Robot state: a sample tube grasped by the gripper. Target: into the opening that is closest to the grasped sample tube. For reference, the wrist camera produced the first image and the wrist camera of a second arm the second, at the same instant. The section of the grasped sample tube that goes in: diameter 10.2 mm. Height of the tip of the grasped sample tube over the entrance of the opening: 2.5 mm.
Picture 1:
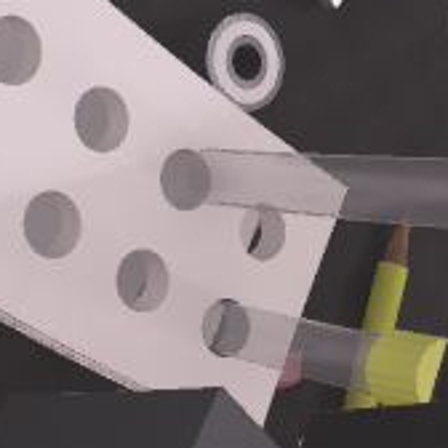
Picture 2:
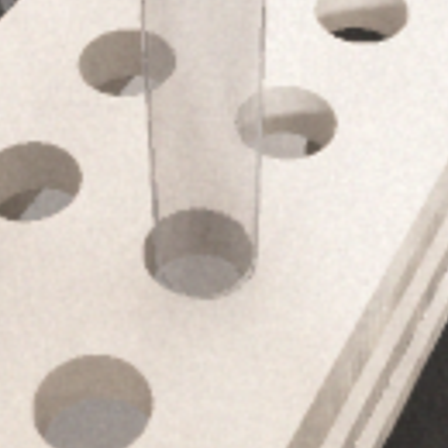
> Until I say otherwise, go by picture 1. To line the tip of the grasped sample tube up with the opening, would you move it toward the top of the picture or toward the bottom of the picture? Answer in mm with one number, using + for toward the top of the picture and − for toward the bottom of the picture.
-1.2
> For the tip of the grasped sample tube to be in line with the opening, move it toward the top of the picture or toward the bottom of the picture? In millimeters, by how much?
1.2 mm down
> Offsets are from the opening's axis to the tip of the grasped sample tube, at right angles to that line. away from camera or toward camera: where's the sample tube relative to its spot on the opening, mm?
away from camera, 3.1 mm
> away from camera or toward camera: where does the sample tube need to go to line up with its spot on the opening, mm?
toward camera, 3.1 mm
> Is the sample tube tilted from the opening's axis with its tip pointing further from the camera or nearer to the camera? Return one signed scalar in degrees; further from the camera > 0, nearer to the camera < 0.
-0.4
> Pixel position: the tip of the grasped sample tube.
[207, 175]
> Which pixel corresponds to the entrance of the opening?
[185, 179]
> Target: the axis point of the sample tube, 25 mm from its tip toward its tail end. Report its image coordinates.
[290, 183]
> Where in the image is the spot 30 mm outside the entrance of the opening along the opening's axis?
[284, 190]
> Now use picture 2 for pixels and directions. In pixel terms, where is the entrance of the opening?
[197, 251]
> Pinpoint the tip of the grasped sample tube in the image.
[206, 261]
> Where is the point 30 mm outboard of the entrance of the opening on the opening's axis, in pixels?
[191, 36]
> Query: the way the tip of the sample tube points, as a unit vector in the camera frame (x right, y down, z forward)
[0.01, 0.63, 0.78]
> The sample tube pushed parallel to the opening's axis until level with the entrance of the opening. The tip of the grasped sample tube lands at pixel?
[206, 276]
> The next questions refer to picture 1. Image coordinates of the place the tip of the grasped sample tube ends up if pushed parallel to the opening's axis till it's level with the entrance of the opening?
[199, 175]
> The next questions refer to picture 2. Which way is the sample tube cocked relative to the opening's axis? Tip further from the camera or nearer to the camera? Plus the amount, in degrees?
0.4° further
